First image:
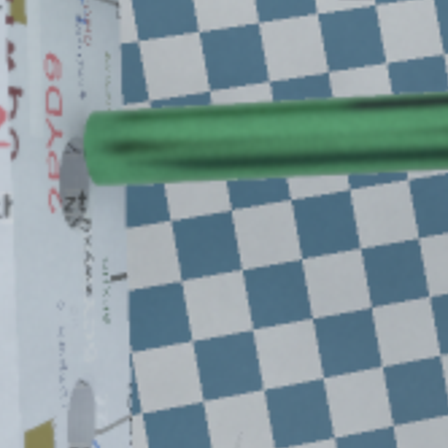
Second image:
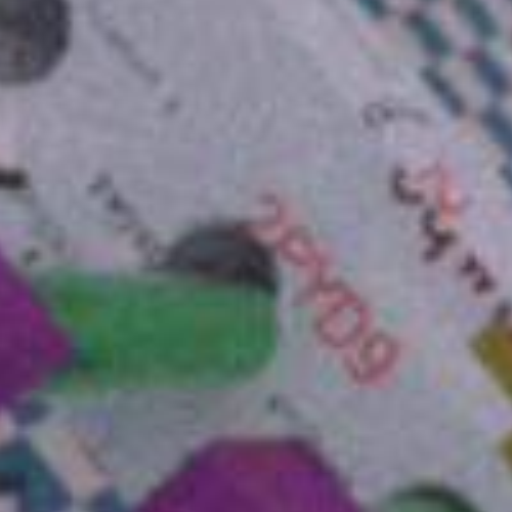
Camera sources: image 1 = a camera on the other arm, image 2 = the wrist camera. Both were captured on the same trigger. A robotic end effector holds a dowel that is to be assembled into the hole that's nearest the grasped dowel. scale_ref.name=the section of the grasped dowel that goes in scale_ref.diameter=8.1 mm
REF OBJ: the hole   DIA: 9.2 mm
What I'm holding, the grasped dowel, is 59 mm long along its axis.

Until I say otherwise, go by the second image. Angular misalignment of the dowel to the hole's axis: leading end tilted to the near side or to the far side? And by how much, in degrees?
0°
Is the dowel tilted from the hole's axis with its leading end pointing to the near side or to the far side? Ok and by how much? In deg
0°
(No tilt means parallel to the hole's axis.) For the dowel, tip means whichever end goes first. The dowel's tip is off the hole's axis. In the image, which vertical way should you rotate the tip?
Down
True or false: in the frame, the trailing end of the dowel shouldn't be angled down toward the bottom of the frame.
True
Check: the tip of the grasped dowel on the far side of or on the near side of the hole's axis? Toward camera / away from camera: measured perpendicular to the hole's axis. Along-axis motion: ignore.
Near side
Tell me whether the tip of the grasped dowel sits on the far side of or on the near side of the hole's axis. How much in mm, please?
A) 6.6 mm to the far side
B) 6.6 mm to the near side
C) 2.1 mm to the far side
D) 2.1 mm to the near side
D
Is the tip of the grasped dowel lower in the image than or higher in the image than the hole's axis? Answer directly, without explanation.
Lower
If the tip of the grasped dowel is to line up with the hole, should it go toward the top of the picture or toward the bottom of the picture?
Up
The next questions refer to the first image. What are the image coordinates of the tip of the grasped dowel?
[97, 148]
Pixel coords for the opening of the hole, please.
[78, 185]
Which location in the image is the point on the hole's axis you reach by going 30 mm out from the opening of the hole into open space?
[354, 180]
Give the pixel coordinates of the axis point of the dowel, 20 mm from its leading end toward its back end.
[280, 139]
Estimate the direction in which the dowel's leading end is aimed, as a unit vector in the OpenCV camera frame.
[-0.99, 0.04, 0.14]
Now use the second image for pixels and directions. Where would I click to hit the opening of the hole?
[213, 284]
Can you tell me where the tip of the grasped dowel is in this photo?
[225, 331]
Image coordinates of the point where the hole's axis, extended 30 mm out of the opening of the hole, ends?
[28, 257]
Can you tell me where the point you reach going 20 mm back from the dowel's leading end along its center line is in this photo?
[109, 331]
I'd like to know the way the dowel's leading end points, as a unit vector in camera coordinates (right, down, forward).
[0.14, 0.02, 0.99]
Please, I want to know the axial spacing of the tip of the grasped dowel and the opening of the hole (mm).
1.9 mm
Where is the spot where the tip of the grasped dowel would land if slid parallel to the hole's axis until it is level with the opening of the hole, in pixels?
[235, 332]
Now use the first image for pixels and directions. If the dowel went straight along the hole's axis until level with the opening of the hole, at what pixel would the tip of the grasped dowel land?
[80, 149]
